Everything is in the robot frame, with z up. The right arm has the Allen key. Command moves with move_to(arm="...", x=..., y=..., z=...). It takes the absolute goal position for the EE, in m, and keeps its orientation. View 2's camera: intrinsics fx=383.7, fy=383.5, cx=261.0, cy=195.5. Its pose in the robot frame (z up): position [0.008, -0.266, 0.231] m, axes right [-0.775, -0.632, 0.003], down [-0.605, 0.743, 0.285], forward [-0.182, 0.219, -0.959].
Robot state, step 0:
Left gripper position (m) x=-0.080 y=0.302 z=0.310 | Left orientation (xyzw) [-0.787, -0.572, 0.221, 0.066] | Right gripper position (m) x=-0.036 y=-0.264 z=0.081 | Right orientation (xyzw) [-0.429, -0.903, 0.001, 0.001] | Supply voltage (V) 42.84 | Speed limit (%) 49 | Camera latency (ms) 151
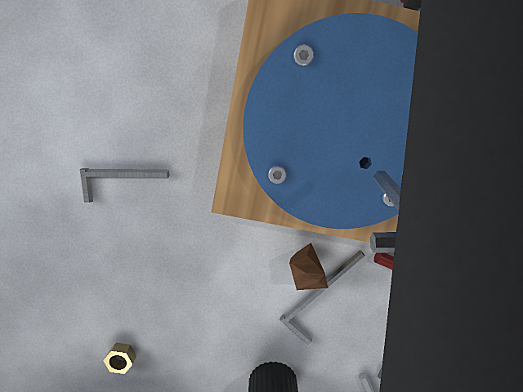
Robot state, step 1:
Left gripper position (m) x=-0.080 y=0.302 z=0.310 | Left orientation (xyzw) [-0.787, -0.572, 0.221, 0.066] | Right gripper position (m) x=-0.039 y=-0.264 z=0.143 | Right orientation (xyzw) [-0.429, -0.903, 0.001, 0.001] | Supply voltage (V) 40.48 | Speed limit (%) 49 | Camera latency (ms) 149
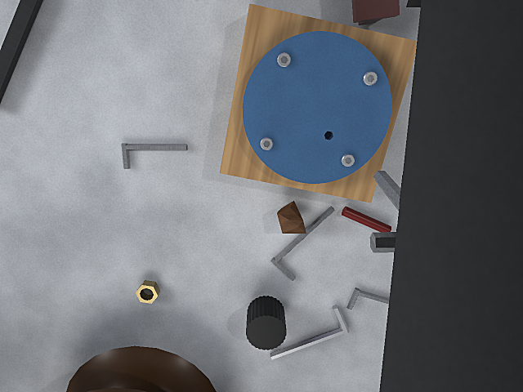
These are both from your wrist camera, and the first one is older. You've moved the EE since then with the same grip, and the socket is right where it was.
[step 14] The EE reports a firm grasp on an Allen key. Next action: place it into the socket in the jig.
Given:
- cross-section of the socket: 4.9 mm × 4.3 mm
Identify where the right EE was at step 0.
x=-0.036 y=-0.264 z=0.081
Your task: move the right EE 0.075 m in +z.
move_to(arm="right", x=-0.039, y=-0.264, z=0.218)
